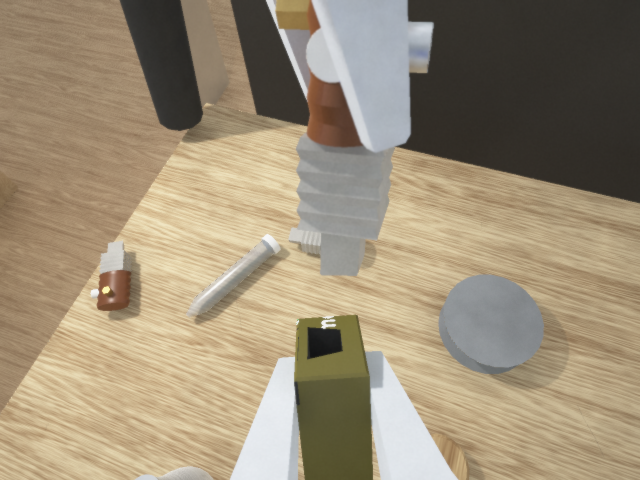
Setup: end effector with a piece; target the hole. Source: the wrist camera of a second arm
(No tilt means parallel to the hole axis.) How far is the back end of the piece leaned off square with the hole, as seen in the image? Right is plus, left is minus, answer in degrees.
5°
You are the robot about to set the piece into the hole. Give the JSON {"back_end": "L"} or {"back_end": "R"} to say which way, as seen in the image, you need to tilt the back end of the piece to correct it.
{"back_end": "L"}
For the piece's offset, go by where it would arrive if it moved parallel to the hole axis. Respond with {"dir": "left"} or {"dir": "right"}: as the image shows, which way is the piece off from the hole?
{"dir": "right"}
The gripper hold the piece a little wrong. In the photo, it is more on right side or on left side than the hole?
Right side
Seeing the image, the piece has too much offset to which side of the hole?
The right
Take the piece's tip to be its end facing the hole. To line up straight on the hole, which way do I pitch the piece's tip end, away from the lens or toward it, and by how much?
Toward the lens, 7°
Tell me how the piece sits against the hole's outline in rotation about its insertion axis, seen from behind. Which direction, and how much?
Clockwise, 16 degrees
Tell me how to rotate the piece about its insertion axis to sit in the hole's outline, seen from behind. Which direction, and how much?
Counterclockwise, 16 degrees
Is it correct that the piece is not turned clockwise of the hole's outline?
No
